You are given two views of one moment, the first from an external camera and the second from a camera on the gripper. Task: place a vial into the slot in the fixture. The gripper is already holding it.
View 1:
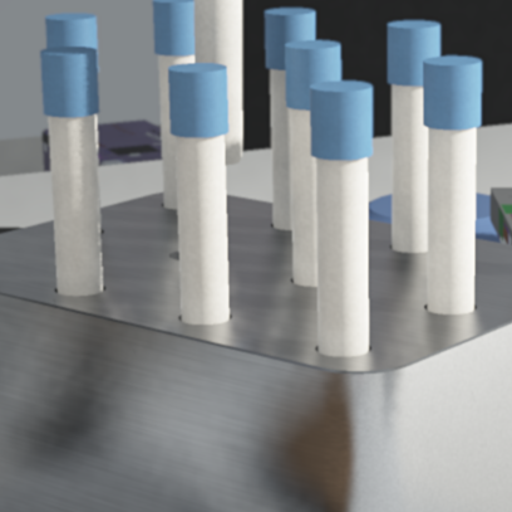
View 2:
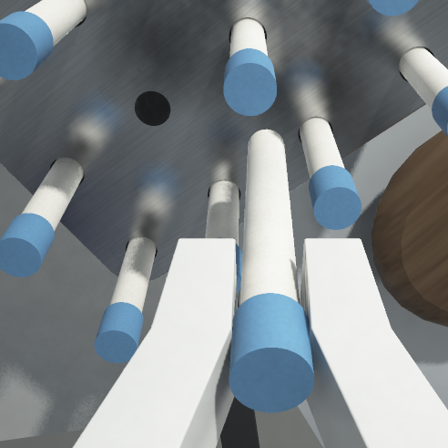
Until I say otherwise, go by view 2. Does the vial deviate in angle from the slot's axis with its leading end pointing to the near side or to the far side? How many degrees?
1° to the far side

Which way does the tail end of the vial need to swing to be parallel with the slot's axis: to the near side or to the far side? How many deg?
1° to the far side

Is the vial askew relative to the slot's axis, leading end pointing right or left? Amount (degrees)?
2° right

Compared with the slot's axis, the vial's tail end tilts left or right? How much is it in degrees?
2° left

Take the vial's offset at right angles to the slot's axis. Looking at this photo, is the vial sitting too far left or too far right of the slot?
It's sitting too far right.

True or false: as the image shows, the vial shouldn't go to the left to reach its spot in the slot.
False
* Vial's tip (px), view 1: (218, 161)
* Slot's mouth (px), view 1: (193, 255)
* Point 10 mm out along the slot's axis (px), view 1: (191, 207)
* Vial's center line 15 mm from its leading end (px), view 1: (218, 82)
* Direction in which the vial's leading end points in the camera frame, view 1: [-0.01, 0.96, 0.27]
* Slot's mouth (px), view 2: (152, 108)
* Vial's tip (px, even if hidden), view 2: (266, 145)
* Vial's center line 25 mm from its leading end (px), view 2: (267, 188)
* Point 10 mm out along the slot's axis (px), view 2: (147, 121)
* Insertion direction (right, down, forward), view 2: [-0.03, -0.51, 0.86]
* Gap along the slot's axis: 25.7 mm
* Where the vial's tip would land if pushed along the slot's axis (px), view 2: (262, 110)
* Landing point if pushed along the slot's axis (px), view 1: (222, 293)
